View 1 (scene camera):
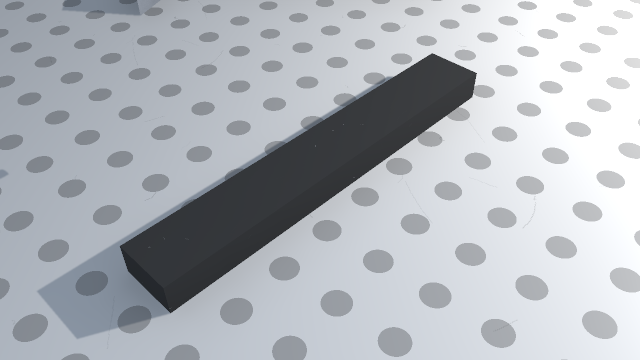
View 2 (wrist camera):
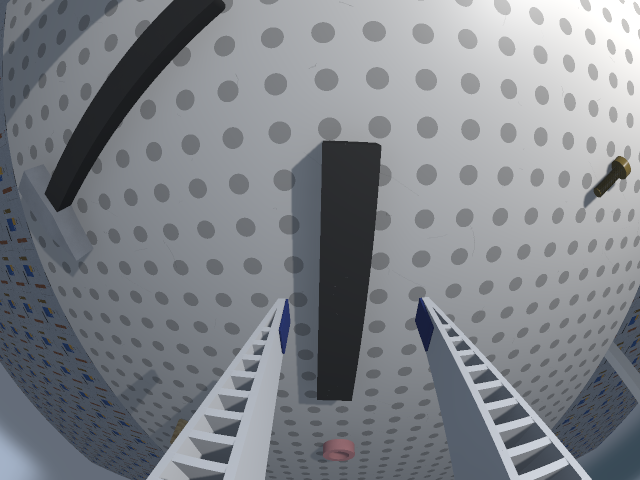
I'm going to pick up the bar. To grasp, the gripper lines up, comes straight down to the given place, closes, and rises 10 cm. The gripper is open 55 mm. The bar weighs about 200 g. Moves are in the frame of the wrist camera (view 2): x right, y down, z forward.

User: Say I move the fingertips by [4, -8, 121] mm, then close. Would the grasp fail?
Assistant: No

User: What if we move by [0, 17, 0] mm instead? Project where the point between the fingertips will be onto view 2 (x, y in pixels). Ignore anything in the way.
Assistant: [353, 349]

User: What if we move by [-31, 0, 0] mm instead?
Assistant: [281, 311]

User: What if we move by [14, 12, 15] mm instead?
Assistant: [379, 327]

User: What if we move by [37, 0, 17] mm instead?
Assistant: [423, 301]
